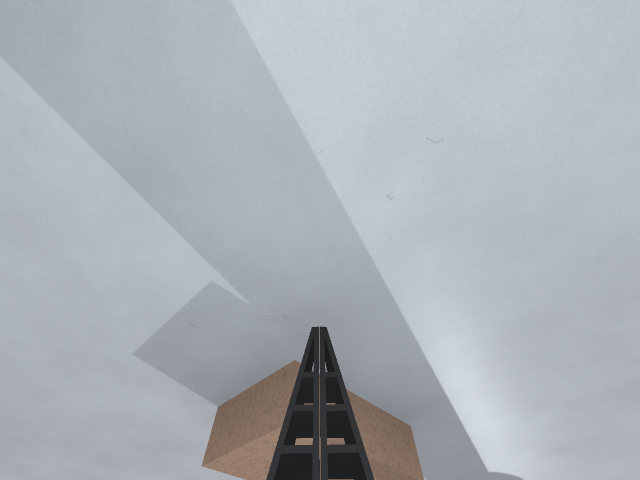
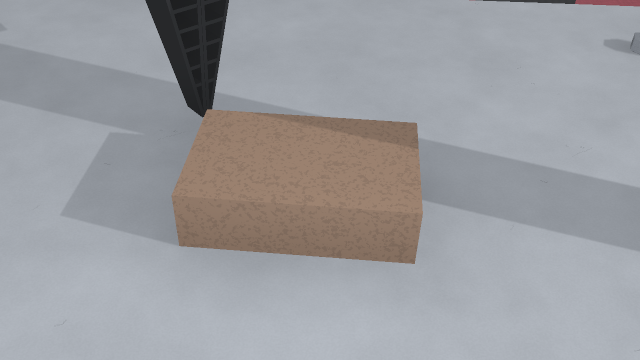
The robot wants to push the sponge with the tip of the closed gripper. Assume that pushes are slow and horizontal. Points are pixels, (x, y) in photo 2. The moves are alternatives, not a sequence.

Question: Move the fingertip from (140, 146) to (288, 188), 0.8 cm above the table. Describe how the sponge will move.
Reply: It slides along with almost no turn.

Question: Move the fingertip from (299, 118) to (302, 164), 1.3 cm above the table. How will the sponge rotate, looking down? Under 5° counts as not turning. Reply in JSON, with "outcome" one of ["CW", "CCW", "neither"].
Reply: {"outcome": "neither"}

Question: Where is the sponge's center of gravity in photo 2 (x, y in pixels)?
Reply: (304, 181)

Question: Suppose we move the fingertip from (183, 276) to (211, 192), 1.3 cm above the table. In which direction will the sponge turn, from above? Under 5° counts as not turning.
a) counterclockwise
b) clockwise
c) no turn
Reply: b

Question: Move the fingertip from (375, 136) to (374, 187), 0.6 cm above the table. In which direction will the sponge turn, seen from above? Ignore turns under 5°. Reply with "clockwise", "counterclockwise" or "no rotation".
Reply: clockwise

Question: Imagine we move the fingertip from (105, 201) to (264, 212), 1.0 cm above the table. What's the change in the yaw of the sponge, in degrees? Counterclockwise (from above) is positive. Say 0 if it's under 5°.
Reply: 19

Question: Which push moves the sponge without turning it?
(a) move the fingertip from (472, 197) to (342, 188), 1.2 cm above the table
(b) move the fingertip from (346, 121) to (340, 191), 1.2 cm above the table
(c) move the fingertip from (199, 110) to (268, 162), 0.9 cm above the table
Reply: (a)

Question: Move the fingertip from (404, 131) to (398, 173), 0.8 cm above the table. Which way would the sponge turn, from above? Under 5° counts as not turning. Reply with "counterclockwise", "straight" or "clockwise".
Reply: clockwise

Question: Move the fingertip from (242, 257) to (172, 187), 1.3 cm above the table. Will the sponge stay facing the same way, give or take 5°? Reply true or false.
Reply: false

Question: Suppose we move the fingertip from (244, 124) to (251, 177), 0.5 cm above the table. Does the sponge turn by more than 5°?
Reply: Yes.

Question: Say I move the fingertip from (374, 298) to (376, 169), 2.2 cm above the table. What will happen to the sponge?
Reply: It slides, and turns counterclockwise by about 30° (seen from above).
